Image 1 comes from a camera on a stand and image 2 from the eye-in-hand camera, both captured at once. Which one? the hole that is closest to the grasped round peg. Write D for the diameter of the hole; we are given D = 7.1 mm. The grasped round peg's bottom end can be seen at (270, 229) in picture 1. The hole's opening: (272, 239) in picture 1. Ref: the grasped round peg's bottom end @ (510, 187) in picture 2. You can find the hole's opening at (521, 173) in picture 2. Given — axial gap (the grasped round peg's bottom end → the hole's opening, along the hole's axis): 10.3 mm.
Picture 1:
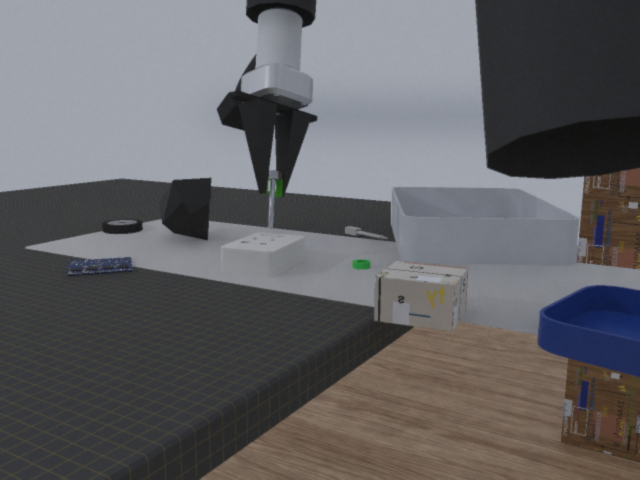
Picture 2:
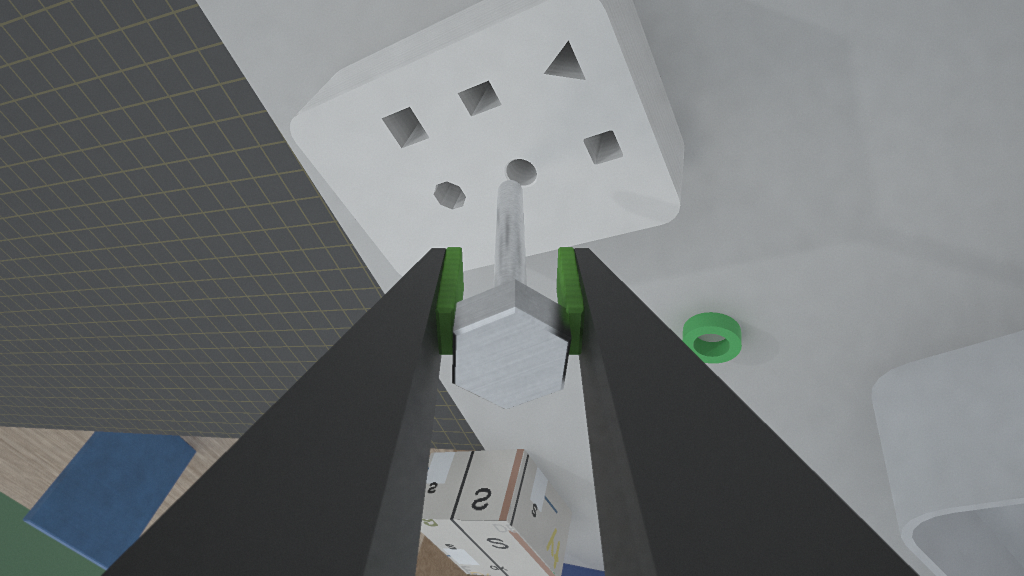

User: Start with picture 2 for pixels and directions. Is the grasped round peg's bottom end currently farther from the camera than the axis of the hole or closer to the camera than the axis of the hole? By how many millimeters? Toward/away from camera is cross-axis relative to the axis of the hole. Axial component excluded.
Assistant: 3.3 mm closer
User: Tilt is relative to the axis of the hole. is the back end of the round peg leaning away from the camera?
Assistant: no
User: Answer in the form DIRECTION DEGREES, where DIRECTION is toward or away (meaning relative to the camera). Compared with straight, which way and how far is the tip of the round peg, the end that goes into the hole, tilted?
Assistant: away 16
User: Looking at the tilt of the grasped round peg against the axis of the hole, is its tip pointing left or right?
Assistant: Left
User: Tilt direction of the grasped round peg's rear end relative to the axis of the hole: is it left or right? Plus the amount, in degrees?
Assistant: 9 degrees right
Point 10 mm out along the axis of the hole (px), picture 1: (272, 229)
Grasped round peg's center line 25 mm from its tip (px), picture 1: (271, 203)
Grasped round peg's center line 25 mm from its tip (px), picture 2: (510, 245)
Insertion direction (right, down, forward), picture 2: [0.24, -0.69, 0.69]
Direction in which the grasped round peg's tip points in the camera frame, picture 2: [0.00, -0.54, 0.84]
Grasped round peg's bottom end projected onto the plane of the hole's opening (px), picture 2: (521, 160)
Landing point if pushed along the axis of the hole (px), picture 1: (270, 239)
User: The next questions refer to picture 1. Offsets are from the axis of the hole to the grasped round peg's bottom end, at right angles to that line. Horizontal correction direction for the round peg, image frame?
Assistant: right
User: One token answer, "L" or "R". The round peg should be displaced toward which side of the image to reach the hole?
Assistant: R
